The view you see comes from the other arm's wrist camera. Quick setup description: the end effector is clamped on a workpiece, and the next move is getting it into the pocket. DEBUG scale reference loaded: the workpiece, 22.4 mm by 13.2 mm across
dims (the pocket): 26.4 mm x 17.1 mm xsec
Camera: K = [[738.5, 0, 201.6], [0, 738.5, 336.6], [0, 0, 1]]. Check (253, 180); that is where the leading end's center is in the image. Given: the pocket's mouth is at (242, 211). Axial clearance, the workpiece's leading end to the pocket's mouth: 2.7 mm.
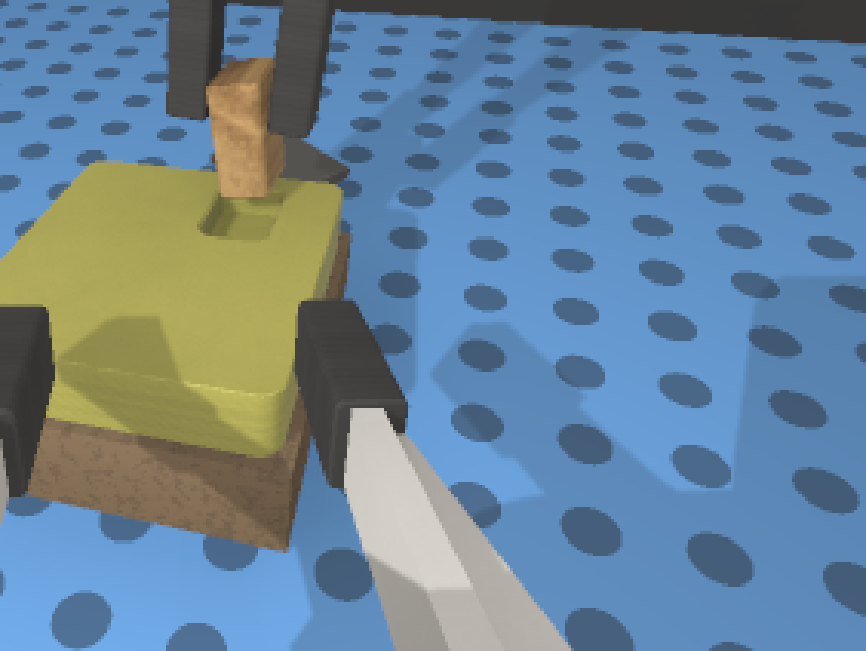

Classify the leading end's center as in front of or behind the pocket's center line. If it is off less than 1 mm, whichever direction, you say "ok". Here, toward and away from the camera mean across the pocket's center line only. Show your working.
Leading end at (253, 180), pocket at (242, 211)
Gap along the axis ≈ 2.7 mm
Pushed straight in, it lands at (253, 190)
Its miss has a component of 20.9 px away from the viewer
Scale that way ≈ 1.83 px/mm
Offset = 20.9 / 1.83 = 11.4 mm
=> behind

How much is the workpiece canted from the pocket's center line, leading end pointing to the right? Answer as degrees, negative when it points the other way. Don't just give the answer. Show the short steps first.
Leading end at (253, 180)
20 mm back along its center line: (245, 105)
If it were straight, that would be at (255, 106)
The difference has a component of 10.0 px to the left
At about 4.06 px/mm, that's 10.0 / 4.06 = 2.5 mm
Its back end leans asin(2.5 / 20) = 7° that way, so its leading end points to the right
=> 7

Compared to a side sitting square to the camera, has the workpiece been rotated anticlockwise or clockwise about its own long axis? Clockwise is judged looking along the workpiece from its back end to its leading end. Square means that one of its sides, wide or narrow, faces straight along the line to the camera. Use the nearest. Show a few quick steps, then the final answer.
Across its leading end, its midline runs from (232, 181) to (275, 180)
Square to the camera, that would run from (232, 183) to (275, 177)
So it's rolled about 16° clockwise
=> clockwise

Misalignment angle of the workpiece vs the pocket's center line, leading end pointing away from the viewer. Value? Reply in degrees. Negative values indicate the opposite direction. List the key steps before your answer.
If it were straight, the workpiece would be seen about 64° from end-on
It's seen about 67° from end-on
Its back end leans 67 - 64 = 3° away from the viewer, so its leading end points toward the viewer
=> -3
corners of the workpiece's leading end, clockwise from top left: (242, 165), (283, 164), (266, 197), (222, 198)
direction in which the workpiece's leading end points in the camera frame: [0.14, 0.81, 0.57]
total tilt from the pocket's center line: 8°
